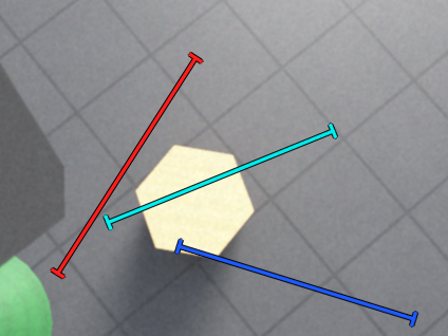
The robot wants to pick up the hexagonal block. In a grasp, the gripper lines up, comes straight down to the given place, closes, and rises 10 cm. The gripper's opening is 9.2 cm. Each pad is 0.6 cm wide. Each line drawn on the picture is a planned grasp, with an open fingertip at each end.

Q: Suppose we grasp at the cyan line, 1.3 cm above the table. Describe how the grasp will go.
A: It's held firmly, and lifts cleanly.
